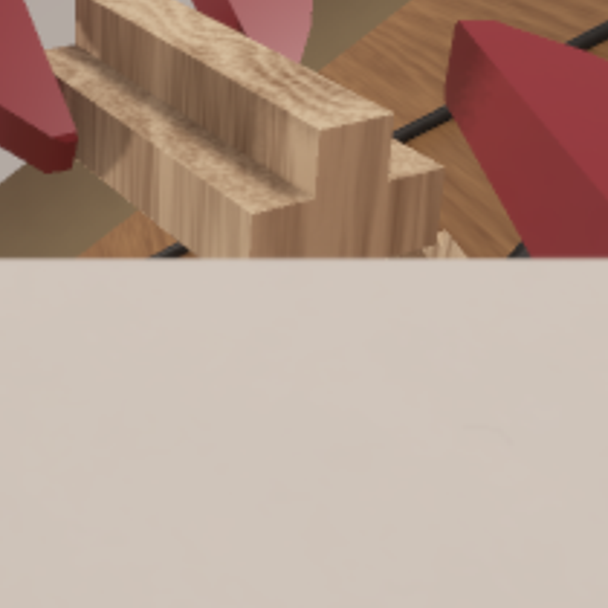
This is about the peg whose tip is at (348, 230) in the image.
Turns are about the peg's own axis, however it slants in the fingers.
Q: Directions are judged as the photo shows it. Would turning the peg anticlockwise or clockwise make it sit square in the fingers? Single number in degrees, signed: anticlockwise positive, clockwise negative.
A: 5
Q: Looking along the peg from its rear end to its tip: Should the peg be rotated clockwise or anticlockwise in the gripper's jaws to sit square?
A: Clockwise
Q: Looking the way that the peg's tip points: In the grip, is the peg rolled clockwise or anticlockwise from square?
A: Anticlockwise
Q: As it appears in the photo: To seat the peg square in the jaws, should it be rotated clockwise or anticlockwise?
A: Anticlockwise
